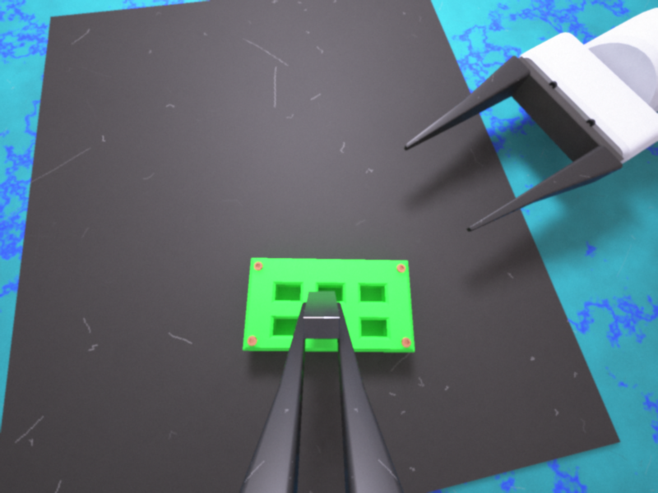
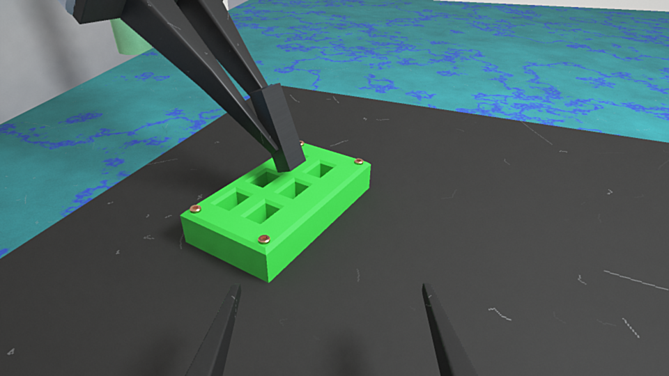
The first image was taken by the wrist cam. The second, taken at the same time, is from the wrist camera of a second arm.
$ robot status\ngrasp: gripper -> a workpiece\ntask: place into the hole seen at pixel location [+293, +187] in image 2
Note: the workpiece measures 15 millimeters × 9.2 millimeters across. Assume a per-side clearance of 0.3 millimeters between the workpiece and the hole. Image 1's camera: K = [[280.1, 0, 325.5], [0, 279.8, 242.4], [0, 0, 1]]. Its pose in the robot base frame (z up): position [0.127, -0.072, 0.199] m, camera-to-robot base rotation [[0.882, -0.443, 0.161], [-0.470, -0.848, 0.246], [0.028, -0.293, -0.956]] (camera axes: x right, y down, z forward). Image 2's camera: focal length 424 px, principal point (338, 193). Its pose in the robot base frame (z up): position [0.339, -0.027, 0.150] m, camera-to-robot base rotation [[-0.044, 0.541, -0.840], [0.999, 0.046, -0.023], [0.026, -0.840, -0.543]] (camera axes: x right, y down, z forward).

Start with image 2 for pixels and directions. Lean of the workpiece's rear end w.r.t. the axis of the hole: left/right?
left

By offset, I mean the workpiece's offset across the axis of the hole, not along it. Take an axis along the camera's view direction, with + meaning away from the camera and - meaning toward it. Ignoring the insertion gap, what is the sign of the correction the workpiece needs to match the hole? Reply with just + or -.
-

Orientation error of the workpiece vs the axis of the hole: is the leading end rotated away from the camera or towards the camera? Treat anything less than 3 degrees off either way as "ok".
towards

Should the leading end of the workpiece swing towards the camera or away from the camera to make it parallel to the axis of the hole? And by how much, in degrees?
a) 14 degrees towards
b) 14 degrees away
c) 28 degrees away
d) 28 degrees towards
b
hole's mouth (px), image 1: (330, 292)
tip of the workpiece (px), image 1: (321, 299)
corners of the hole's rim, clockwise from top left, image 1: (317, 284), (343, 284), (343, 301), (317, 301)
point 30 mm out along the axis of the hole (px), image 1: (333, 285)
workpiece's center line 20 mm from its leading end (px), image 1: (321, 310)
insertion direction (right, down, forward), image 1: [-0.03, 0.29, 0.96]
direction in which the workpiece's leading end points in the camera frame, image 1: [-0.02, -0.08, 1.00]
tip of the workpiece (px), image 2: (292, 166)
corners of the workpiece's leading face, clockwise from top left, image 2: (277, 172), (293, 162), (306, 160), (290, 171)
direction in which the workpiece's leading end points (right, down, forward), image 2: [0.28, 0.89, 0.35]
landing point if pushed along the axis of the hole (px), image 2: (292, 181)
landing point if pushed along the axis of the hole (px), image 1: (321, 300)
